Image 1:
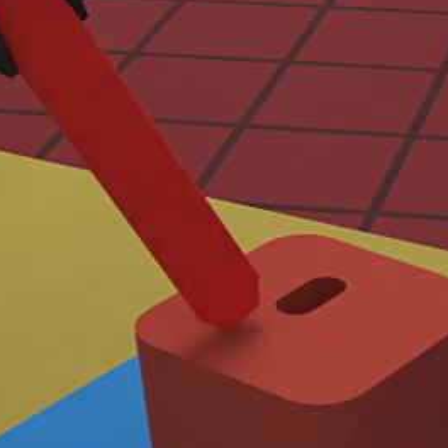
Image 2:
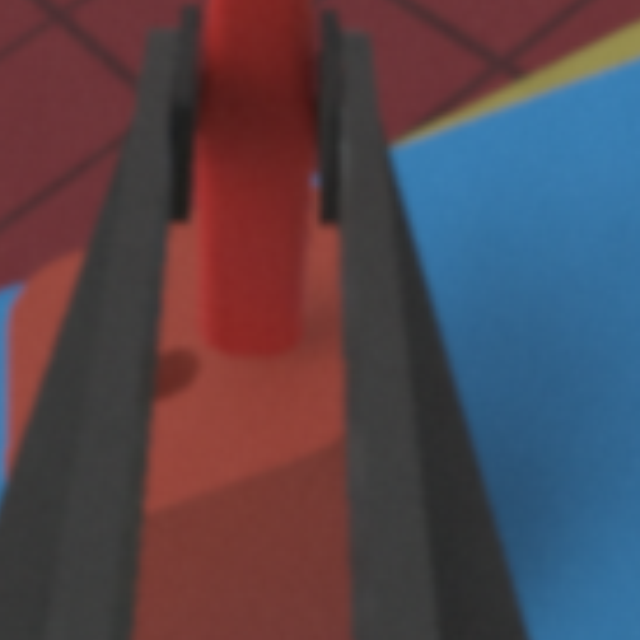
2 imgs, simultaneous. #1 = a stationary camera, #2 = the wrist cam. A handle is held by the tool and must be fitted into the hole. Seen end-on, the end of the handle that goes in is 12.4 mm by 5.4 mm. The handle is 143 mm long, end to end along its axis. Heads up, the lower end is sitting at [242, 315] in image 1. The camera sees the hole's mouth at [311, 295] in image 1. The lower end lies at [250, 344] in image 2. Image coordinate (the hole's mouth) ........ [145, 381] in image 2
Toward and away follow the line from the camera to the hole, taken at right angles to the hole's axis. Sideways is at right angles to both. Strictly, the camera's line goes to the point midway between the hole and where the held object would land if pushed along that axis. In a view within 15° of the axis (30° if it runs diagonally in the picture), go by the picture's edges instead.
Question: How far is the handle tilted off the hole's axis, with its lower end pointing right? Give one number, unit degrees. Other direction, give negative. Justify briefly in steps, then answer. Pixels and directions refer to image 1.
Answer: Lower end at [242, 315]
50 mm back along its center line: [58, 57]
If it were straight, that would be at [211, 16]
The difference has a component of 158.1 px left
At about 6.93 px/mm, that's 158.1 / 6.93 = 22.8 mm
Its back end leans asin(22.8 / 50) = 27° that way, so its lower end points right
=> 27
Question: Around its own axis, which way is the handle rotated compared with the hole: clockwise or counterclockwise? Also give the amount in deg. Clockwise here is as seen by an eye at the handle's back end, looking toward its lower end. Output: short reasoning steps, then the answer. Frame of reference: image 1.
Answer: Across its lower end, its midline runs from [226, 330] to [257, 300]
Matched to the hole, that would run from [228, 330] to [255, 300]
So it's rolled about 11° clockwise
=> clockwise, 11°
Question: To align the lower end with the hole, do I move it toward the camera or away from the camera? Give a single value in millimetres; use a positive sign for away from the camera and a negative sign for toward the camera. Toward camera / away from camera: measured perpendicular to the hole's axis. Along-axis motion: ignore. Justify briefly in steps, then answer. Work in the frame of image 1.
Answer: Image 1: lower end at [242, 315], hole at [311, 295]
Image 2: lower end at [250, 344], hole at [145, 381]
Let g be the gap along the axis, d the offset away from image 1's camera, and s the offset to the right in image 1
s ≈ -11.5 mm
In image 1 it looks -2.5 mm out along the axis: 0.88 g + 0.48 d + 0.01 s = -2.5
In image 2 it looks 12.9 mm across the axis (right is positive): -0.89 d - 0.45 s = 12.9
Solving: g = 2.0 mm, d = -8.7 mm
=> 8.7
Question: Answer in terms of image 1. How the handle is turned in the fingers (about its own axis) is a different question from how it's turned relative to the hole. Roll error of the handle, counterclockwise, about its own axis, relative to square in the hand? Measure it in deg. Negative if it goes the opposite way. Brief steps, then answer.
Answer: Across its lower end, its midline runs from [226, 330] to [257, 300]
Square in the fingers, that would run from [226, 330] to [257, 300]
So it's rolled about 0°
=> 0
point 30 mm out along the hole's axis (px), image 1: [298, 128]
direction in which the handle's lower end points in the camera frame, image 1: [0.46, 0.72, 0.52]
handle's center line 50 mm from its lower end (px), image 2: [256, 128]
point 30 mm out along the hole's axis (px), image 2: [53, 206]
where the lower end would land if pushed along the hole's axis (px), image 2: [256, 356]
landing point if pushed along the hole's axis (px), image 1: [243, 326]
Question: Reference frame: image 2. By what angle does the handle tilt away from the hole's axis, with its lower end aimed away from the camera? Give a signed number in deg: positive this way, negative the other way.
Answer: 25
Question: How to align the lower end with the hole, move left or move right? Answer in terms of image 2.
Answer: left
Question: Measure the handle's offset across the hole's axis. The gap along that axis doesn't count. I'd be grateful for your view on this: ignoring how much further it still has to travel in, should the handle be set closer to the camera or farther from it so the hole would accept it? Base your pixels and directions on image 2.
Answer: farther
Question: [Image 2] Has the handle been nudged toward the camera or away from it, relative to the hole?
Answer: Toward it
